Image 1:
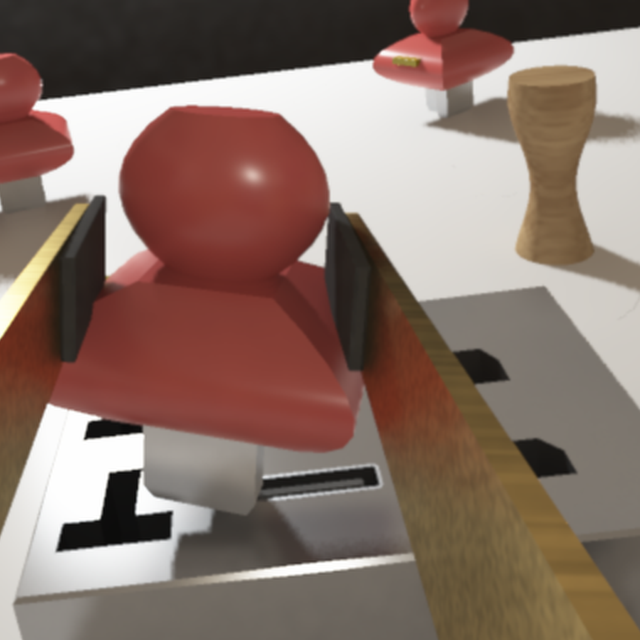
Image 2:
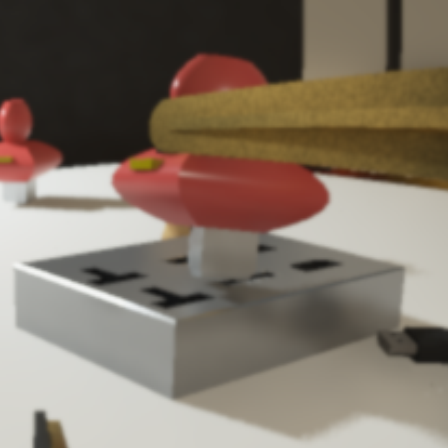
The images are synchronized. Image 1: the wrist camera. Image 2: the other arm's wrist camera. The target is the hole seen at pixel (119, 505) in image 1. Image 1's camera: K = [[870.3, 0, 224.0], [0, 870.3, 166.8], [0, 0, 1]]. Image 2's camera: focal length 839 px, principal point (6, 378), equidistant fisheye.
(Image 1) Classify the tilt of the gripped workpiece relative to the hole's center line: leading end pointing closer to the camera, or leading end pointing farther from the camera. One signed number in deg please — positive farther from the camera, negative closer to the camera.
-4

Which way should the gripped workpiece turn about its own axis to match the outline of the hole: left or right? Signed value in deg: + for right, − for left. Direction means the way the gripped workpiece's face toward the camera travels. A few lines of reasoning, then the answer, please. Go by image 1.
Across its leading end, its midline runs from (168, 471) to (257, 487)
Matched to the hole, that would run from (166, 478) to (258, 480)
So it's rolled about 15° left
Final answer: 15

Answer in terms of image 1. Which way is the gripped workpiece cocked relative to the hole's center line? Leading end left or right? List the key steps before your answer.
Leading end at (212, 479)
50 mm back along its center line: (221, 199)
If it were straight, that would be at (166, 212)
The difference has a component of 58.1 px right
At about 6.38 px/mm, that's 58.1 / 6.38 = 9.1 mm
Its top leans asin(9.1 / 50) = 10° that way, so its leading end points left
Final answer: Left
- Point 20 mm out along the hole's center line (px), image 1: (98, 408)
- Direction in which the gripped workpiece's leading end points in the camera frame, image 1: [-0.03, 0.97, 0.23]
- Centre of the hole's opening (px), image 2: (168, 295)
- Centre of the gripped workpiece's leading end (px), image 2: (211, 276)
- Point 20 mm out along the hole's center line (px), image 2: (169, 226)
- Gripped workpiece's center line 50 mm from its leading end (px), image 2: (223, 107)
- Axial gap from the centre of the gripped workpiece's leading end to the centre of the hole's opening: 3.2 mm
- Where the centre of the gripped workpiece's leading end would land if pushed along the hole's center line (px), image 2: (210, 286)
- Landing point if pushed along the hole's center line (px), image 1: (214, 494)

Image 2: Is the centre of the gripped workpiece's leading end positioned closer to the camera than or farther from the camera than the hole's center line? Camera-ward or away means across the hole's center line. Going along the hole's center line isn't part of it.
Farther

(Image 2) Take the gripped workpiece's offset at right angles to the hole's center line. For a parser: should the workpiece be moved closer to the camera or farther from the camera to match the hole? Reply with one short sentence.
It should be moved closer to the camera.

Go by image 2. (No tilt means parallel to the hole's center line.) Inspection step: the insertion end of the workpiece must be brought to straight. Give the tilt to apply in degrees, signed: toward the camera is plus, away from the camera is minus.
-11°

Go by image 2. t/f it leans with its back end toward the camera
false
